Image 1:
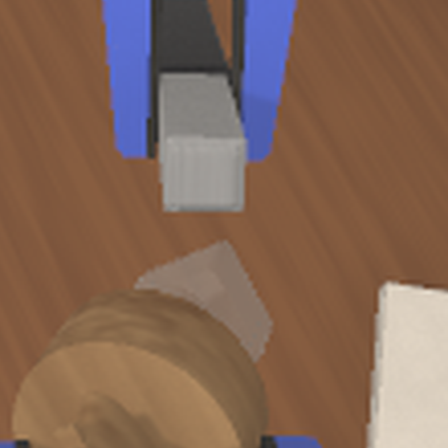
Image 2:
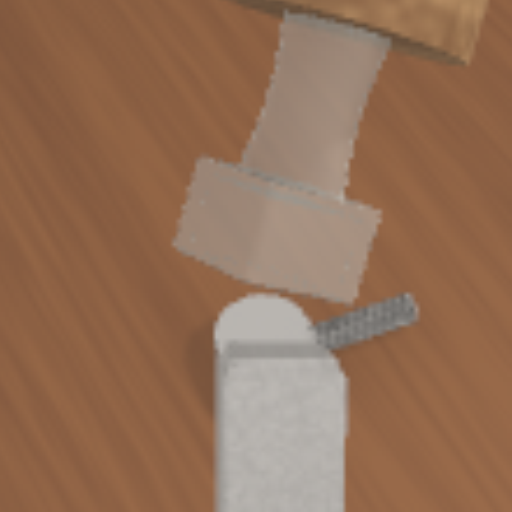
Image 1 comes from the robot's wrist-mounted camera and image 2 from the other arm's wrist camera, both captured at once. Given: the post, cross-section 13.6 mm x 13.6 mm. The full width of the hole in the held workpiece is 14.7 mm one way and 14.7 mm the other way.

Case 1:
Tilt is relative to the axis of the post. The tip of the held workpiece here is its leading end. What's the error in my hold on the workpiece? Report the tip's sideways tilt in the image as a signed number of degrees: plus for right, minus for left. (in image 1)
16°

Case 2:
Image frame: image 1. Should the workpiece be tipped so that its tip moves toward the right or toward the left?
Its tip should move toward the left.

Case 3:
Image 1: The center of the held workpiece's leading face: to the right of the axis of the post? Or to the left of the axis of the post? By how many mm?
3.2 mm left

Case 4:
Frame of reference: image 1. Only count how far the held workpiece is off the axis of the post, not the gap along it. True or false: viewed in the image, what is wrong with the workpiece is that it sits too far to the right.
False

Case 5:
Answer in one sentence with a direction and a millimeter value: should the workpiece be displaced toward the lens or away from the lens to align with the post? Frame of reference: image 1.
It should be displaced 19.7 mm toward the lens.

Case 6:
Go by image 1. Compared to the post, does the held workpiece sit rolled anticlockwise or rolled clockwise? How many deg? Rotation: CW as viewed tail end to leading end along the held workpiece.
31° anticlockwise
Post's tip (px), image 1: (205, 179)
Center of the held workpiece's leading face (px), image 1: (206, 300)
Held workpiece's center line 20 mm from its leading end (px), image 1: (178, 356)
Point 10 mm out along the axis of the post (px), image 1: (210, 202)
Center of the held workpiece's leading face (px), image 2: (261, 275)
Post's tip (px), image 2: (280, 349)
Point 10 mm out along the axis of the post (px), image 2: (280, 261)
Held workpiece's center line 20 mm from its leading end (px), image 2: (307, 123)
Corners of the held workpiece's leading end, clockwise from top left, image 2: (168, 246), (277, 269), (356, 306), (244, 283)
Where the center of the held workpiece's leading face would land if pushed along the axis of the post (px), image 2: (261, 318)
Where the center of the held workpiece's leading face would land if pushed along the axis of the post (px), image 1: (204, 286)

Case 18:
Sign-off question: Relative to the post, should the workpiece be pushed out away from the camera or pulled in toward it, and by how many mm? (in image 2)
In toward the camera, 19.9 mm

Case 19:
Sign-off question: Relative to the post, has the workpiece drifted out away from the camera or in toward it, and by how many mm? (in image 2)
Out away from the camera, 19.9 mm
